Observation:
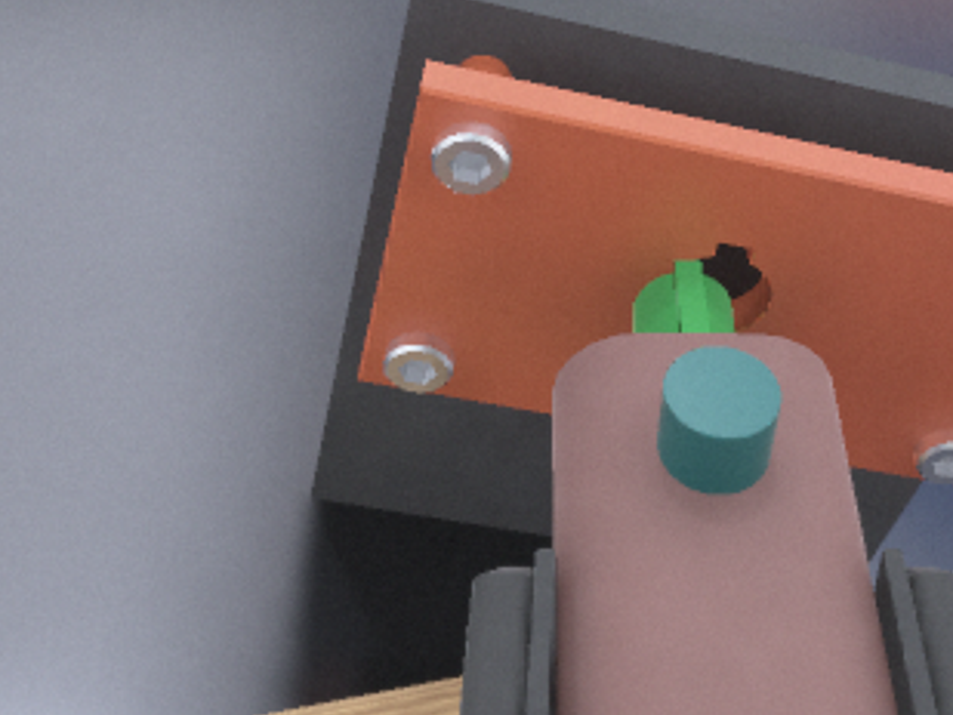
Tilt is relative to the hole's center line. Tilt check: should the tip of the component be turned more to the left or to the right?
right

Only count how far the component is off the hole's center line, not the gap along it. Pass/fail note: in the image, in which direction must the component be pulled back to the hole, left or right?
Right

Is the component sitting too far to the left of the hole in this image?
Yes

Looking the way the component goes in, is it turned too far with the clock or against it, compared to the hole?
Against it

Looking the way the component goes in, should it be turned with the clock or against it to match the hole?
With it

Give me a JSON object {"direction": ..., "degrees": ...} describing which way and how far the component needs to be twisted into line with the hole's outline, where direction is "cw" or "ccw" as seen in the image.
{"direction": "cw", "degrees": 12}
